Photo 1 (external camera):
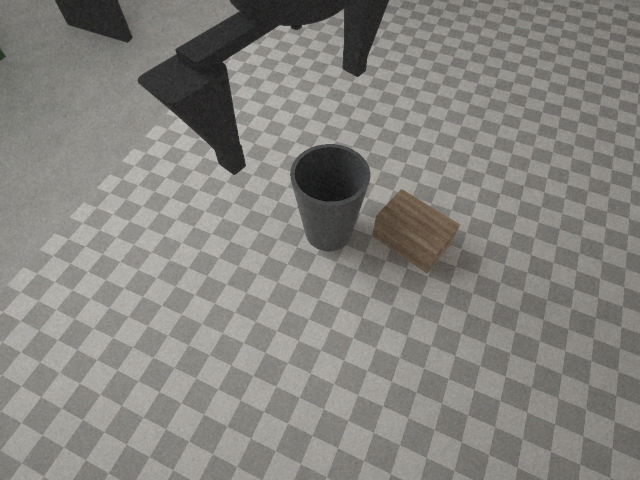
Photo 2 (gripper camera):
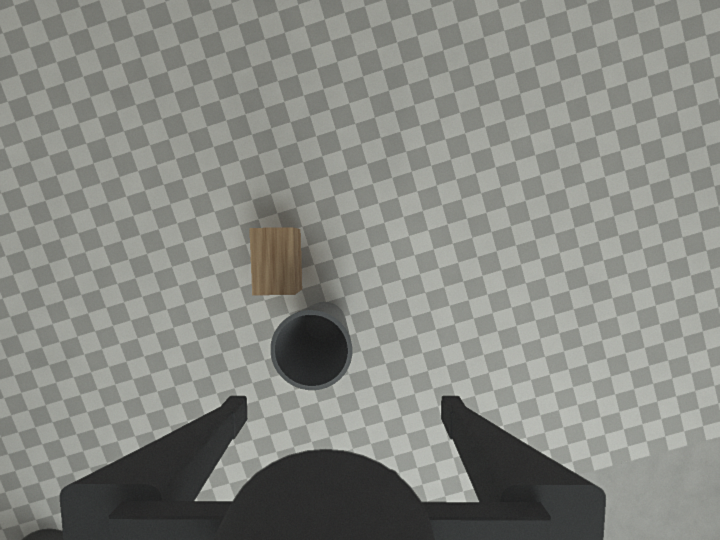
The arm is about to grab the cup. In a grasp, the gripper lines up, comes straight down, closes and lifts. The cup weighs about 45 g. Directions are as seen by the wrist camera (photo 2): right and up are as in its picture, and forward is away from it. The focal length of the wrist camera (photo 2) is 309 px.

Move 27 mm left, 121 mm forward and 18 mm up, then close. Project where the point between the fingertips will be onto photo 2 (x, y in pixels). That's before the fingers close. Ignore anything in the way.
(320, 326)

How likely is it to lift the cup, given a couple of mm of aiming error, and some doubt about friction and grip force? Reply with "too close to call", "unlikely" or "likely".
likely
